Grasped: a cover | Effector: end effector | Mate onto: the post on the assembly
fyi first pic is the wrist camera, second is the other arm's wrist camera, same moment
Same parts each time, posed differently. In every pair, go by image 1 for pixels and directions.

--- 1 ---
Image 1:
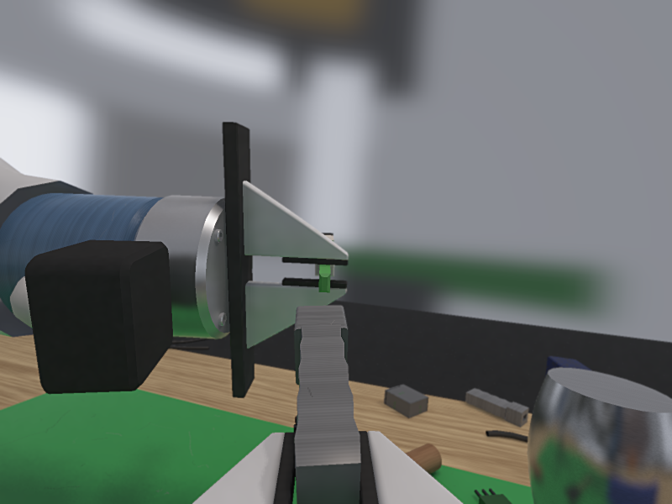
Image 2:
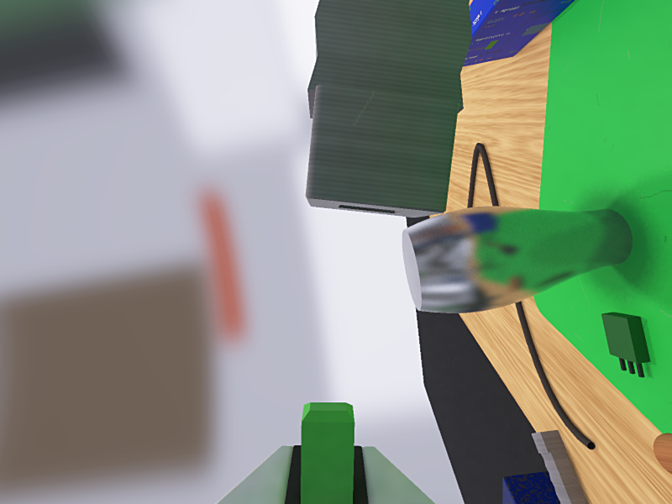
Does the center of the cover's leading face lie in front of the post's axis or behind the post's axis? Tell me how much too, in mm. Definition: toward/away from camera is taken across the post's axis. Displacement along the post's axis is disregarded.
behind, 5.1 mm

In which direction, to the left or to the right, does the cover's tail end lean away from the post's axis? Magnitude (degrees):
right, 3°

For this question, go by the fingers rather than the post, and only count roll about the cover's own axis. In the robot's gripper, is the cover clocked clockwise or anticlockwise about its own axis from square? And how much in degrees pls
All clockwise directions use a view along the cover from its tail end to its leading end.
0°

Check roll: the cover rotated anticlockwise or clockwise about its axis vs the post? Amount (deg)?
anticlockwise, 2°
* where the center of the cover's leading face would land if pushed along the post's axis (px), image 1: (321, 296)
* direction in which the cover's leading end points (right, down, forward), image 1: [-0.07, -0.30, 0.95]
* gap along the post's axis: 29.5 mm

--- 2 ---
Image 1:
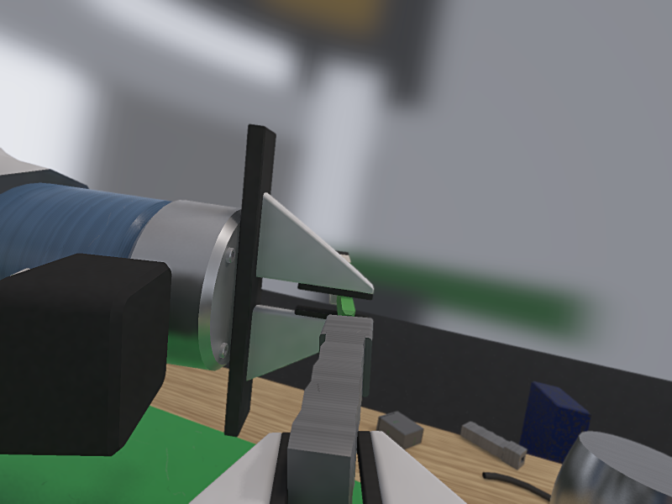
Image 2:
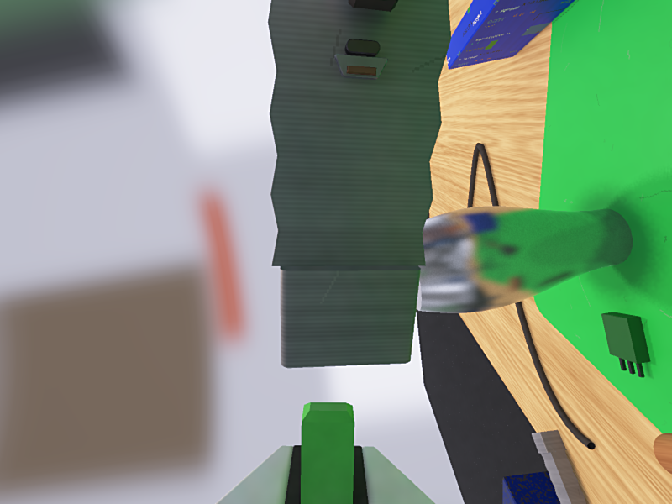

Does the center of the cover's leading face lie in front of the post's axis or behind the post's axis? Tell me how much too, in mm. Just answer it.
behind, 1.7 mm

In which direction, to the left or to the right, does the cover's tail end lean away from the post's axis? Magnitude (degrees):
left, 9°

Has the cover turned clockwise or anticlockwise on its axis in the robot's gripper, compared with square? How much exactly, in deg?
clockwise, 1°

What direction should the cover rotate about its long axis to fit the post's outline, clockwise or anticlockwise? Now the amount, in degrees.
clockwise, 6°
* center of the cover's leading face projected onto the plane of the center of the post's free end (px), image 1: (346, 327)
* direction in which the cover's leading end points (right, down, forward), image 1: [0.13, -0.21, 0.97]
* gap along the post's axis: 10.4 mm

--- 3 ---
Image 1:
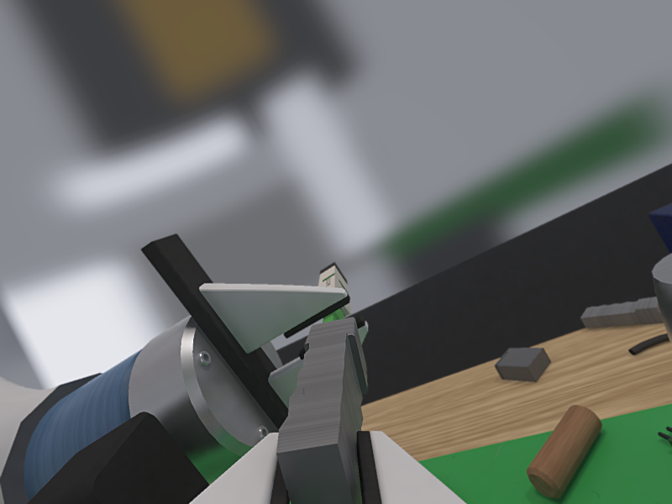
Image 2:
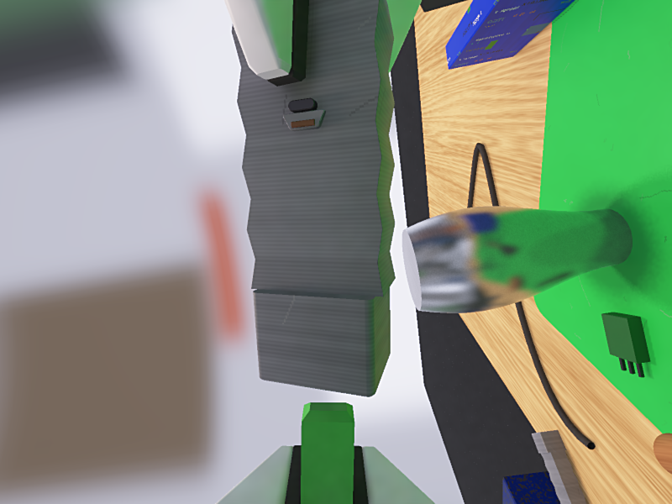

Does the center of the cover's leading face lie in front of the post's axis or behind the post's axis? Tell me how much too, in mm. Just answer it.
in front, 0.9 mm

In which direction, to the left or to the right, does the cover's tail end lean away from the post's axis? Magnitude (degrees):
left, 4°

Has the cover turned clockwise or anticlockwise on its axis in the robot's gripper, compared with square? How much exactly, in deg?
anticlockwise, 13°

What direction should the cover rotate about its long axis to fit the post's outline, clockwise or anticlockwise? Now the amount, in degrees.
anticlockwise, 20°
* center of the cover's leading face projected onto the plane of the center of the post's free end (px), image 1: (338, 338)
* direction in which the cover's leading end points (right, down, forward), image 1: [0.06, -0.17, 0.98]
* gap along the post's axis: 5.6 mm

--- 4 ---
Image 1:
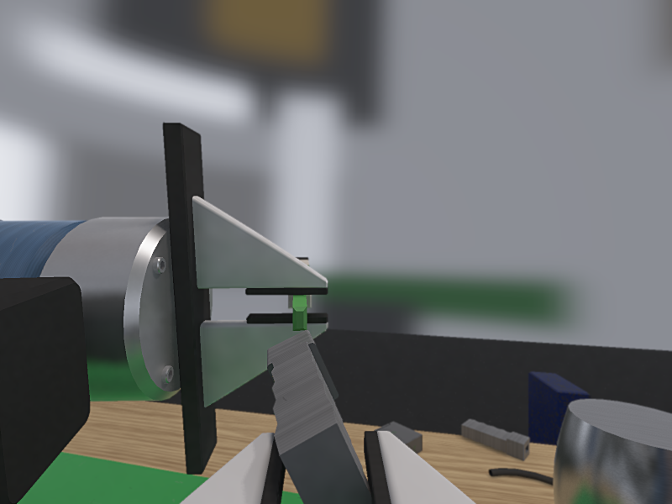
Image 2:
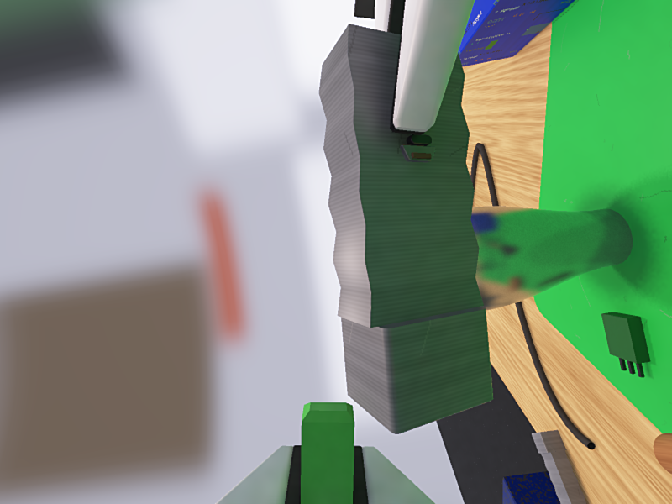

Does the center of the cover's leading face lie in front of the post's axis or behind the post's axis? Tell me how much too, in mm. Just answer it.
behind, 13.1 mm

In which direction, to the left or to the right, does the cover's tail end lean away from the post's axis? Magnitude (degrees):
right, 6°

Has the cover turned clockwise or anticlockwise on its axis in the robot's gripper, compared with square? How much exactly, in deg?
anticlockwise, 24°

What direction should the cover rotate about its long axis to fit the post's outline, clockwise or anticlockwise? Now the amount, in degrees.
clockwise, 23°
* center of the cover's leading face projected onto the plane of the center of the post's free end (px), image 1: (298, 360)
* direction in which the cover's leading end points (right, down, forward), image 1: [-0.21, -0.04, 0.98]
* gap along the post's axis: 1.8 mm

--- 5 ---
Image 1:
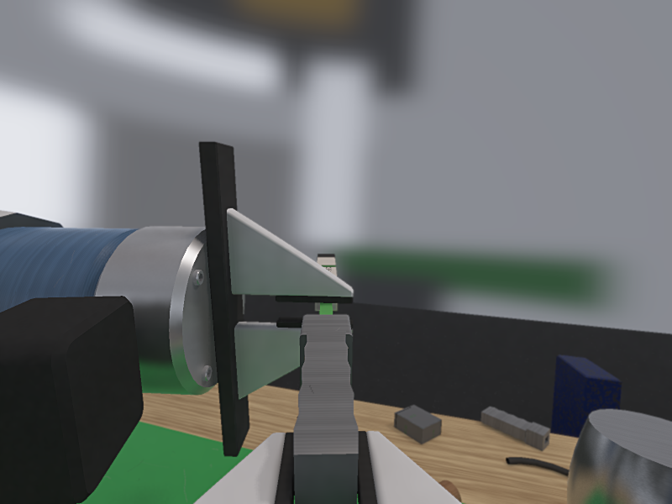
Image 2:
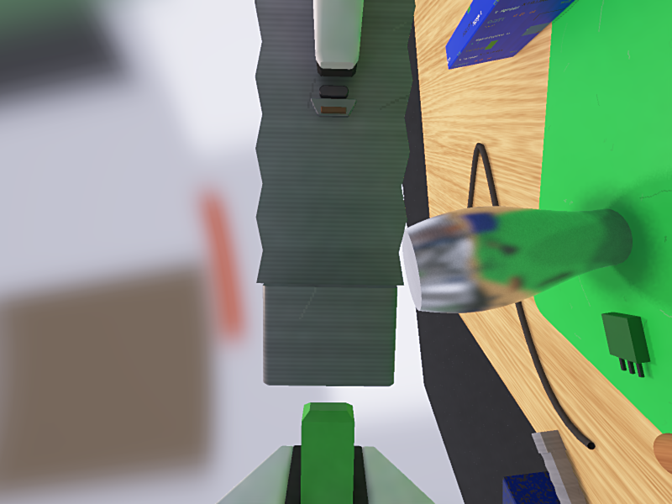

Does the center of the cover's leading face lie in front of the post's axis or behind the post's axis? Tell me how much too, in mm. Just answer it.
0.0 mm

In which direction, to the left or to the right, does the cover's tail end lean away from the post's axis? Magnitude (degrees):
0°

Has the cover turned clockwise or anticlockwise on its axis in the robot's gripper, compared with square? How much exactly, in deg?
0°

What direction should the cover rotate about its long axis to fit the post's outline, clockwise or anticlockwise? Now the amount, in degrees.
0°
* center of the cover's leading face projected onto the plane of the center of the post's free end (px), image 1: (326, 330)
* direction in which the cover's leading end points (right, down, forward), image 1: [-0.03, -0.22, 0.98]
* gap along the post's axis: 6.7 mm

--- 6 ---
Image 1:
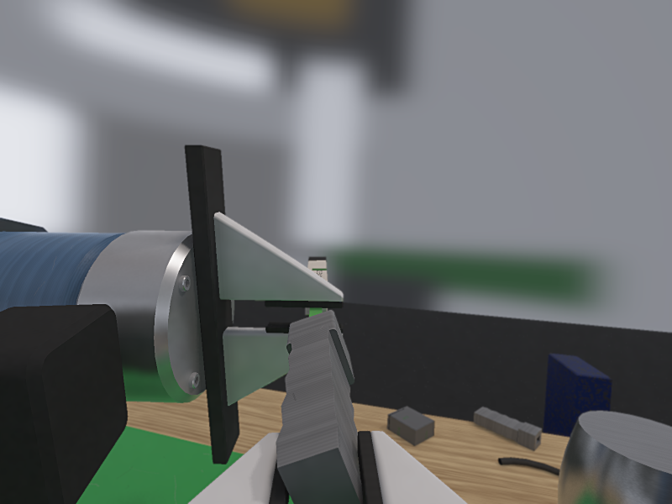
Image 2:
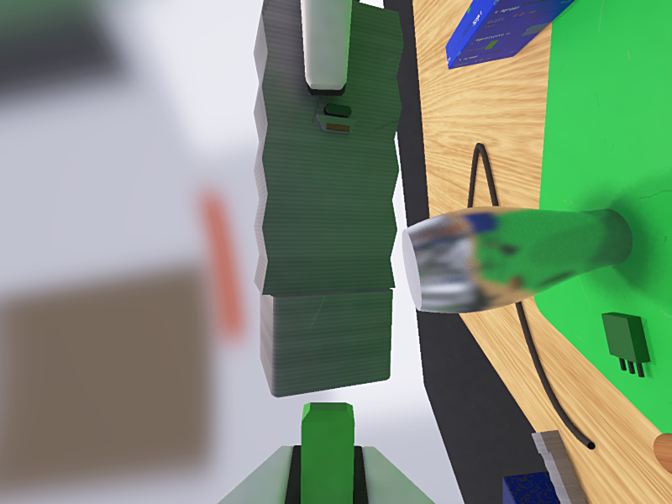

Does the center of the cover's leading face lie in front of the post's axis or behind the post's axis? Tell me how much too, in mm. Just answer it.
in front, 1.2 mm

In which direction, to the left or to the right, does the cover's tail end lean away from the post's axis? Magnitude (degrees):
right, 1°

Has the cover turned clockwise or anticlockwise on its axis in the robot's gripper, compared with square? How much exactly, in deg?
anticlockwise, 19°

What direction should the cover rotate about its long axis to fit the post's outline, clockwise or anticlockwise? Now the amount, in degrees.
clockwise, 19°
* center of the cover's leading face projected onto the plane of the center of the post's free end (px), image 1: (320, 332)
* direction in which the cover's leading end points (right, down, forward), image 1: [-0.07, -0.22, 0.97]
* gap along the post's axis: 5.3 mm
